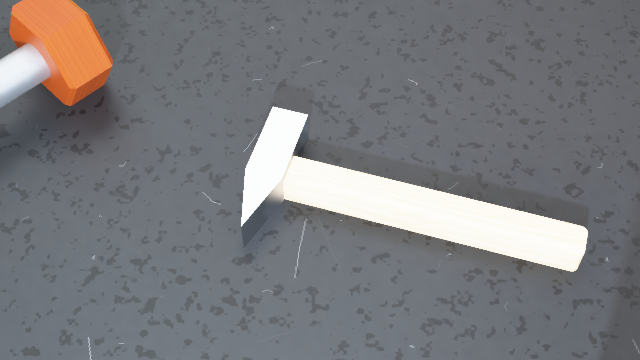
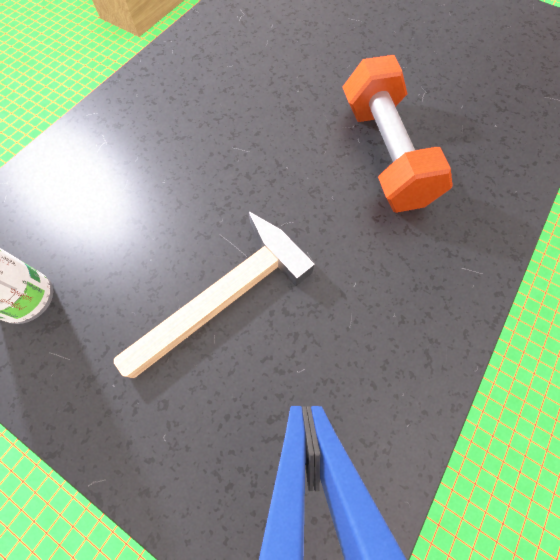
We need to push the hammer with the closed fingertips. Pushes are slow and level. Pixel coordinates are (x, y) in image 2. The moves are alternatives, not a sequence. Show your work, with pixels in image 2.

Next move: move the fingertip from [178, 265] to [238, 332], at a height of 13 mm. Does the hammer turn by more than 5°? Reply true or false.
Center of mass: [272, 257]
Looking along the push, its line passes 74 mm right of the center of mass.
Pushing on the right turns it counterclockwise.
Answer: true

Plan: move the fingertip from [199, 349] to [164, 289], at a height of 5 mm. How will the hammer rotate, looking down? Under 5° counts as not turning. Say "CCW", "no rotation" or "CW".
Center of mass: [272, 257]
Looking along the push, its line passes 105 mm left of the center of mass.
Pushing on the left turns it clockwise.
Answer: CW

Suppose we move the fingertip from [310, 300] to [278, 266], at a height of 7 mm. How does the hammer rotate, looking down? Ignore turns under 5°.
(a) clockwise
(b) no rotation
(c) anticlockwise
Center of mass: [272, 257]
Looking along the push, its line passes 1 mm left of the center of mass.
That leaves almost no lever to turn it.
Answer: b

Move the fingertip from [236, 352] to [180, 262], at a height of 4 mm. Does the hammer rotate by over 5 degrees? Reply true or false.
Center of mass: [272, 257]
Looking along the push, its line passes 78 mm left of the center of mass.
Pushing on the left turns it clockwise.
Answer: true

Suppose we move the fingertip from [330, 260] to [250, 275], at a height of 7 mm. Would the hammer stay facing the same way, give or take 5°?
Center of mass: [272, 257]
Looking along the push, its line passes 13 mm left of the center of mass.
Pushing on the left turns it clockwise.
Answer: No.

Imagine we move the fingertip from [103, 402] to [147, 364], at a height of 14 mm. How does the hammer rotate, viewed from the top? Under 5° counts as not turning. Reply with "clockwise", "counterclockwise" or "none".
Center of mass: [272, 257]
Looking along the push, its line passes 1 mm left of the center of mass.
That leaves almost no lever to turn it.
Answer: none

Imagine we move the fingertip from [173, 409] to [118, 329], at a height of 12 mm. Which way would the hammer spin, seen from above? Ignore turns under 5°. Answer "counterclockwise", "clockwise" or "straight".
Center of mass: [272, 257]
Looking along the push, its line passes 152 mm left of the center of mass.
Pushing on the left turns it clockwise.
Answer: clockwise

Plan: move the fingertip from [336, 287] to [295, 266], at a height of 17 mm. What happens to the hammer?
Center of mass: [272, 257]
Looking along the push, its line passes 1 mm right of the center of mass.
That leaves almost no lever to turn it.
Answer: It slides along with almost no turn.
